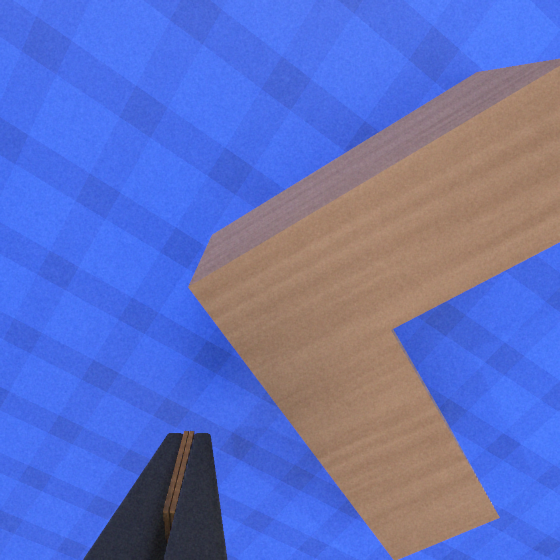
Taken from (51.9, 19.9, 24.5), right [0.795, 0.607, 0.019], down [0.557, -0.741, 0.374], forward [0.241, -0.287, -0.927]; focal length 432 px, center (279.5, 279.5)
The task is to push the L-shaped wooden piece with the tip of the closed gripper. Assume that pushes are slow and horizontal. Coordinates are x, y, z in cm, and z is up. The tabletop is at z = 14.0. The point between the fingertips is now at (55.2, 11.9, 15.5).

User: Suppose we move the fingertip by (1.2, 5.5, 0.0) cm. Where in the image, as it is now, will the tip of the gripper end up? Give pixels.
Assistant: (360, 322)

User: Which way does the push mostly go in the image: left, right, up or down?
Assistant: right

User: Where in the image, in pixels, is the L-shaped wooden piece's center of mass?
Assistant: (376, 315)

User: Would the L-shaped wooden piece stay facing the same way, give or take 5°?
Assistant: Yes.

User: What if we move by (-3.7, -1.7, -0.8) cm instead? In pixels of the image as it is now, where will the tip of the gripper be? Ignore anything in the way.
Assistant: (45, 401)

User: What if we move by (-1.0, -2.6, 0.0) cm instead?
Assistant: (109, 488)
